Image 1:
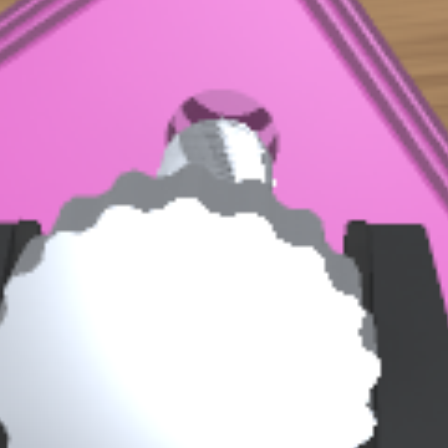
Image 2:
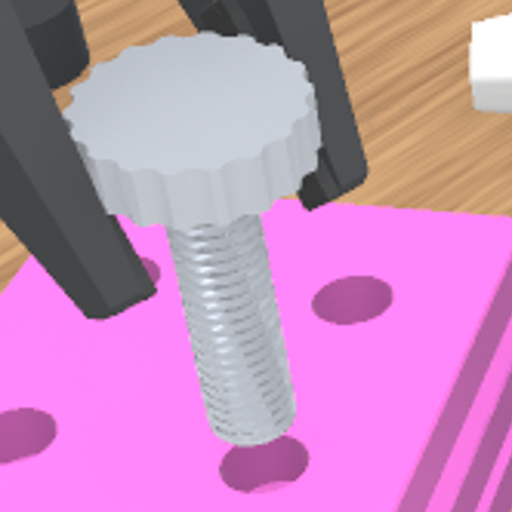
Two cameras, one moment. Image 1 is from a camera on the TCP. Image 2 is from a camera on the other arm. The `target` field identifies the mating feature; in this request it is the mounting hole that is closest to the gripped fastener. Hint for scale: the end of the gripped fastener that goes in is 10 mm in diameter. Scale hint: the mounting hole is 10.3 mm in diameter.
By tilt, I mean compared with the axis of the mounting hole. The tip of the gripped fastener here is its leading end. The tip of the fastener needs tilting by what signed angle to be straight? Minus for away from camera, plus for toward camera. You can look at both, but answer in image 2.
+4°

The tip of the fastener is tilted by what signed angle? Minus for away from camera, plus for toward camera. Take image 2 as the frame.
-4°

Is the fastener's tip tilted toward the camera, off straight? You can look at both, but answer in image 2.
No.

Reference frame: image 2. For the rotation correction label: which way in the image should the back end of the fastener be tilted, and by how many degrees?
Left, 2°
